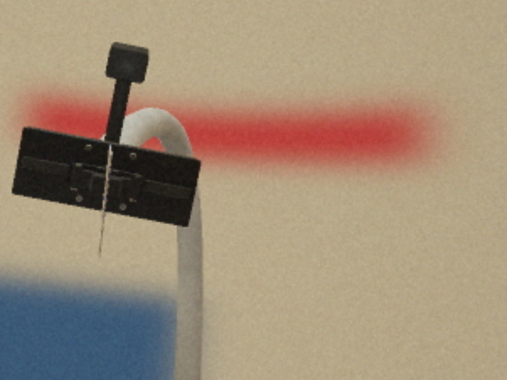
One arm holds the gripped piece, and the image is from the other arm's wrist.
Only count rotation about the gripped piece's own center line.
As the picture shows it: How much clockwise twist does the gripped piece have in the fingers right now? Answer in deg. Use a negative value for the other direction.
-4
